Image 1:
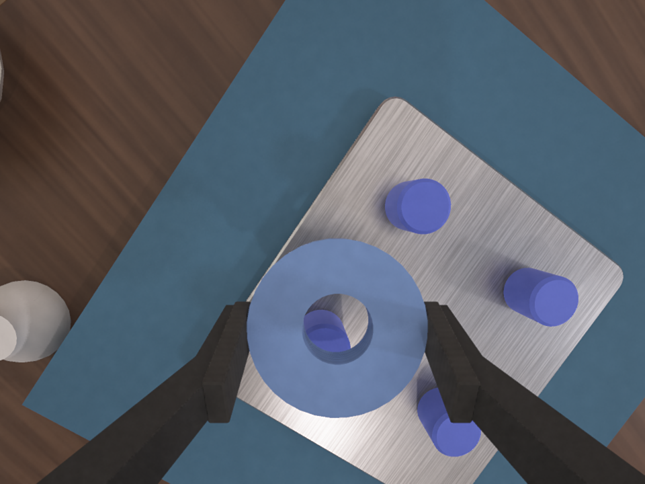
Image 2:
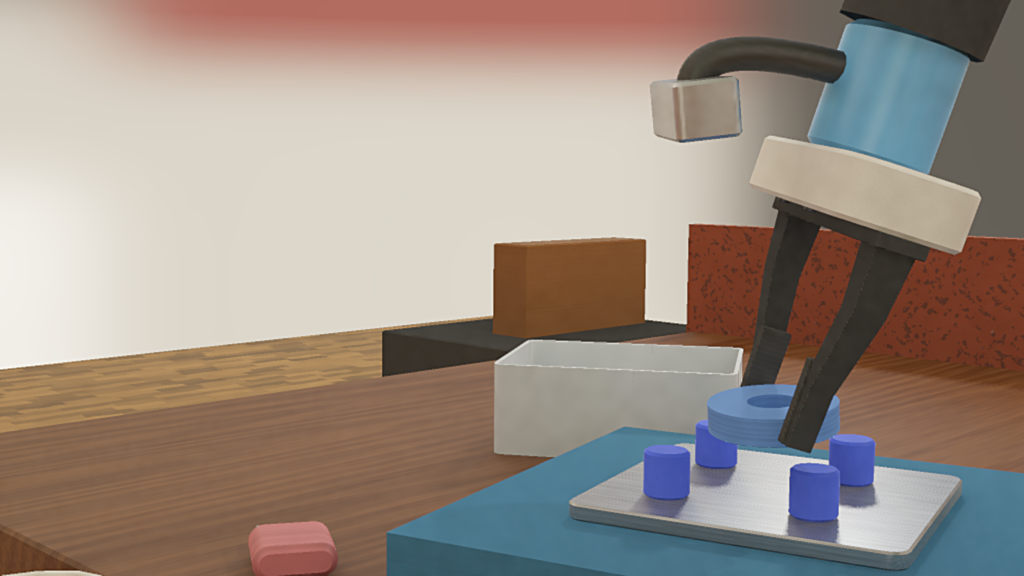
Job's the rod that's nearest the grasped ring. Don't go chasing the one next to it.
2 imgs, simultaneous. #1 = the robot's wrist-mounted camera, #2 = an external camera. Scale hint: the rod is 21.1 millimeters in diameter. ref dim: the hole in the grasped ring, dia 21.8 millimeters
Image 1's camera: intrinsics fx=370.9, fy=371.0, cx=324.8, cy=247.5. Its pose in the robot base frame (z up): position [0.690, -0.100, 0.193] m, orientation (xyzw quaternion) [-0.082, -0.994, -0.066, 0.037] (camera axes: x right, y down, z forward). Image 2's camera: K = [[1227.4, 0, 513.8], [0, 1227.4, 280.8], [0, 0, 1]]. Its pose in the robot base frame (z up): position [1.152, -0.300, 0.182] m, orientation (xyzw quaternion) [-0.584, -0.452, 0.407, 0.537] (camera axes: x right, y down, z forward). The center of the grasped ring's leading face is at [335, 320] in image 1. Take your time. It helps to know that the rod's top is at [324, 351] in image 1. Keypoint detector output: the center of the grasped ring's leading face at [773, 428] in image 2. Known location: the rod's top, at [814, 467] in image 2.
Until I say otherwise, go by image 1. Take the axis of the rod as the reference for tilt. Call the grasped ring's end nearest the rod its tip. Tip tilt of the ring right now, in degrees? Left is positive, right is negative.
-3°
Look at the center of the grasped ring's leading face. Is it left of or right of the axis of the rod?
Right
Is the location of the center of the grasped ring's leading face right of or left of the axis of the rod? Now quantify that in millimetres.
6.9 mm right
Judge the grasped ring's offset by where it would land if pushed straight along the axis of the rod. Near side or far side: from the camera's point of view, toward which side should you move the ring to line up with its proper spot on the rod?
Far side
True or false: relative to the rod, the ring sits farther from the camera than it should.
False
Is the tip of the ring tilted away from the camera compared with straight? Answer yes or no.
yes
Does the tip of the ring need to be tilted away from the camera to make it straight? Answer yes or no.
no
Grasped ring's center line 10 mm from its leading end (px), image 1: [337, 327]
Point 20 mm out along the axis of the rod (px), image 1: [329, 375]
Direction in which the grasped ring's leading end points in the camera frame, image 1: [-0.02, -0.04, 1.00]
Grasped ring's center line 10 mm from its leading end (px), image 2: [772, 405]
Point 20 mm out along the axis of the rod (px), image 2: [816, 421]
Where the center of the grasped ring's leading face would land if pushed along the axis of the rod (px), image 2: [772, 467]
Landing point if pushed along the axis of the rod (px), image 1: [330, 306]
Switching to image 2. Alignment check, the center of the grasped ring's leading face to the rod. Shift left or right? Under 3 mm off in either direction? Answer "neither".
Right
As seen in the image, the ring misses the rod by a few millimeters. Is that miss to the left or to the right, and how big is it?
To the left, 17.7 mm
